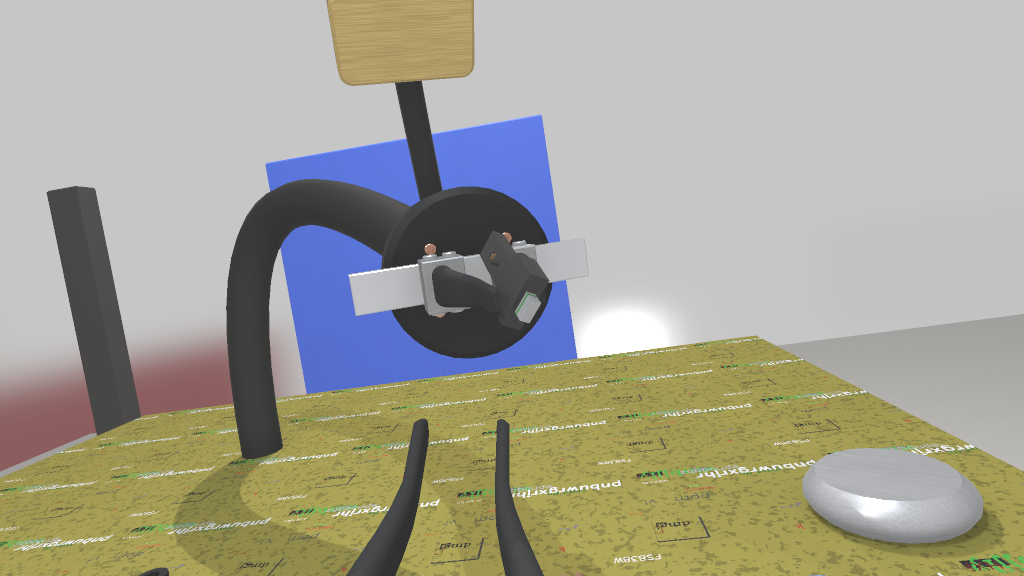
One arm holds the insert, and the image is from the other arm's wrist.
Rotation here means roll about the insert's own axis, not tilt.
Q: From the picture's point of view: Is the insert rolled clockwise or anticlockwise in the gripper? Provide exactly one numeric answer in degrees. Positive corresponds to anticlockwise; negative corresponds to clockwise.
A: -29
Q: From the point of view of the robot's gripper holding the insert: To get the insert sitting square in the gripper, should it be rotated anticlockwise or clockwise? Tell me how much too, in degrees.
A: Clockwise, 29°
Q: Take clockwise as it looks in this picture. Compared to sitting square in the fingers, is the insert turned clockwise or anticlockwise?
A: Clockwise
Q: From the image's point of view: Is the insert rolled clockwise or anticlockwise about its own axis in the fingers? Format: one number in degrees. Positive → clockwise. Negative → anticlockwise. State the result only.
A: 29
